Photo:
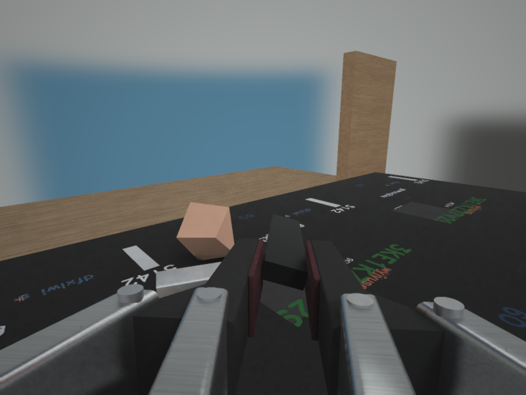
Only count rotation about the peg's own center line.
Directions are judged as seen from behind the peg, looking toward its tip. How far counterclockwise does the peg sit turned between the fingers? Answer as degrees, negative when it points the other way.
-14.3
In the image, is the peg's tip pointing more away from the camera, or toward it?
away
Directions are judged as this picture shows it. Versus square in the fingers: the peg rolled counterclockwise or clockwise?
clockwise
